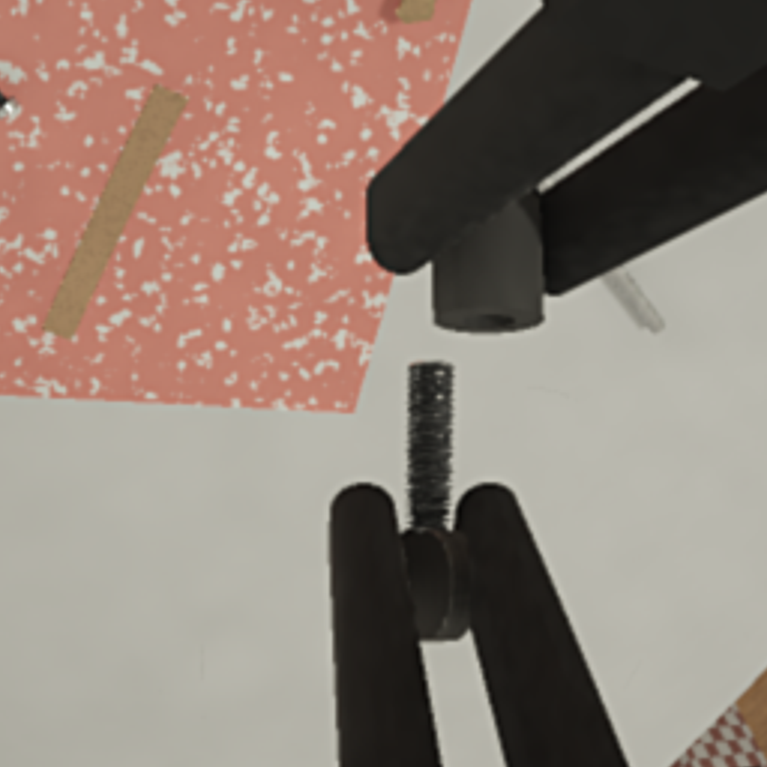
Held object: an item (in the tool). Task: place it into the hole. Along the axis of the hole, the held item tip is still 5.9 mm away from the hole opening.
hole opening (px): [488, 321]
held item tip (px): [431, 365]
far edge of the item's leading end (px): [431, 370]
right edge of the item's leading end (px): [455, 365]
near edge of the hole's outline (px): [489, 314]
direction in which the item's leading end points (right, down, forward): [0.04, -0.98, 0.17]
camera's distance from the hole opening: 14.0 cm
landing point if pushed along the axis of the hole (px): [431, 330]
